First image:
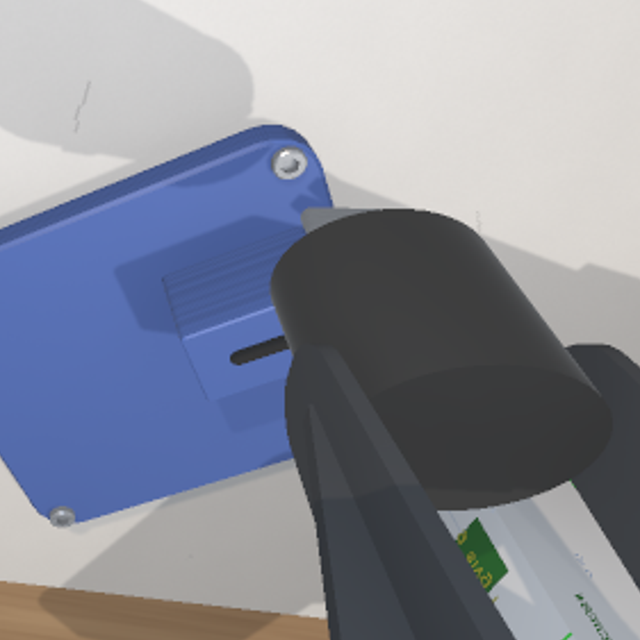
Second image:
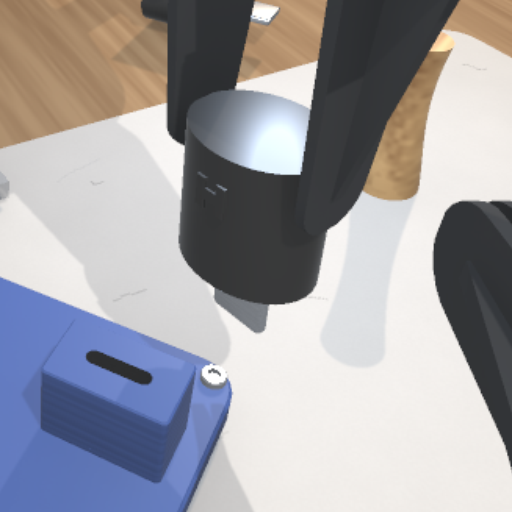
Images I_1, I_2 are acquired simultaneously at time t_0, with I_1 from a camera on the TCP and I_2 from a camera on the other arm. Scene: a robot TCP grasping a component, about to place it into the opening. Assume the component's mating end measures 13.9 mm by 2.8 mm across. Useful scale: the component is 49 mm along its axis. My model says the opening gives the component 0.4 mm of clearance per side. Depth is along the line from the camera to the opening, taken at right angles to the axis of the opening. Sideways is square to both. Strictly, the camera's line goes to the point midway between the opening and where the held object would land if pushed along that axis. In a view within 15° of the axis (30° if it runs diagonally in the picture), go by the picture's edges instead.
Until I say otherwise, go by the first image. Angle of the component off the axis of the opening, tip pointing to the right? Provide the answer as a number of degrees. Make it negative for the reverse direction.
3

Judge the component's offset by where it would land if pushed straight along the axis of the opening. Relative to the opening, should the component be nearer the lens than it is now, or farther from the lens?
Farther

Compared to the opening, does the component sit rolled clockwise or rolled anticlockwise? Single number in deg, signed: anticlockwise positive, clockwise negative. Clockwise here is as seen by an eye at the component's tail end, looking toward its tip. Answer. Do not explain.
-26

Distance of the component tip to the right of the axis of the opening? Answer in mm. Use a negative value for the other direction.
20.3

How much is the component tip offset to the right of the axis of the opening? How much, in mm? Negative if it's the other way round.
20.3
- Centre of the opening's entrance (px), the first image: (270, 347)
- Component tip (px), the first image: (343, 215)
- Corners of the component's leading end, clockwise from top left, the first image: (304, 207), (387, 209), (382, 223), (300, 221)
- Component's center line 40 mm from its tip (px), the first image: (439, 390)
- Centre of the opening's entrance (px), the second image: (118, 367)
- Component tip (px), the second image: (238, 314)
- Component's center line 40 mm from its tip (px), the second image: (257, 166)
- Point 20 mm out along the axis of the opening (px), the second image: (124, 299)
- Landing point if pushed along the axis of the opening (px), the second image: (237, 321)
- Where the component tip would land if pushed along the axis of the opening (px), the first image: (338, 207)

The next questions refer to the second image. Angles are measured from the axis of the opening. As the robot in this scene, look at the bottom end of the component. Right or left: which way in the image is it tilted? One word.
right
